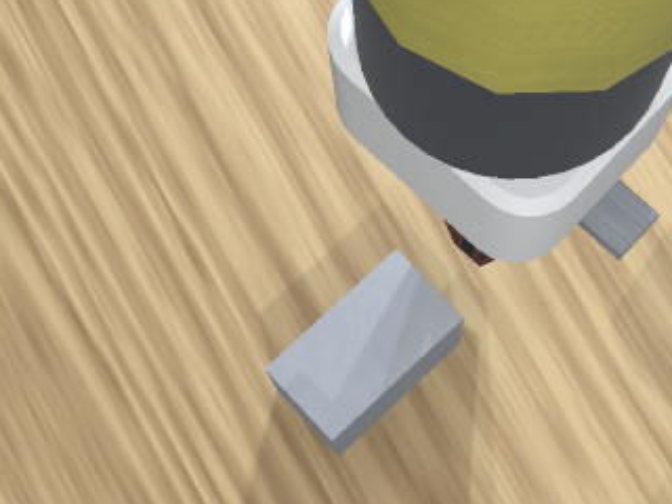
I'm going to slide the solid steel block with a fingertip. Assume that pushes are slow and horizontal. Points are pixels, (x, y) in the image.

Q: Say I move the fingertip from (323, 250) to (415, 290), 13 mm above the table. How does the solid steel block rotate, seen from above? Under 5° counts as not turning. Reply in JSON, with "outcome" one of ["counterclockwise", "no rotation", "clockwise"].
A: {"outcome": "clockwise"}
